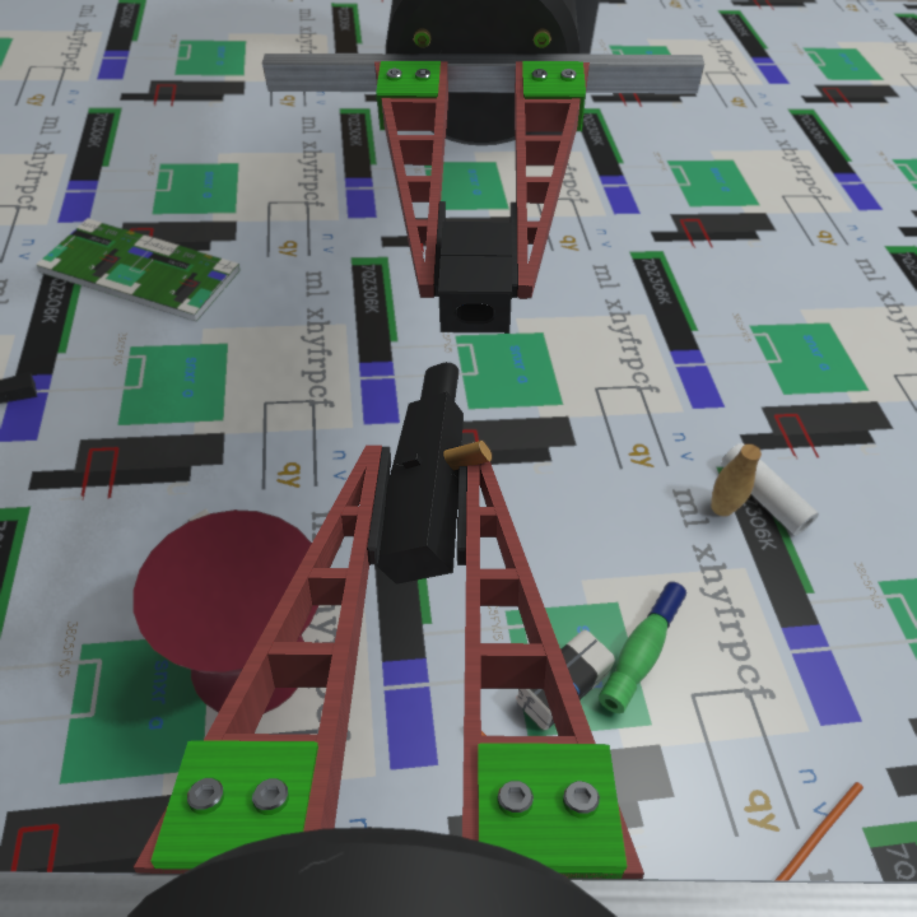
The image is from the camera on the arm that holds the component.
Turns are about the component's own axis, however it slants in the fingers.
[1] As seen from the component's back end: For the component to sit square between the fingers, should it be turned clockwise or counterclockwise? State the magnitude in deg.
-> 28° clockwise
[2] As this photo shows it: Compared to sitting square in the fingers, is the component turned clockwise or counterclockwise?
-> counterclockwise
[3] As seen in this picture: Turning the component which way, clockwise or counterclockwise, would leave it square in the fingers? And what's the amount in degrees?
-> 28° clockwise
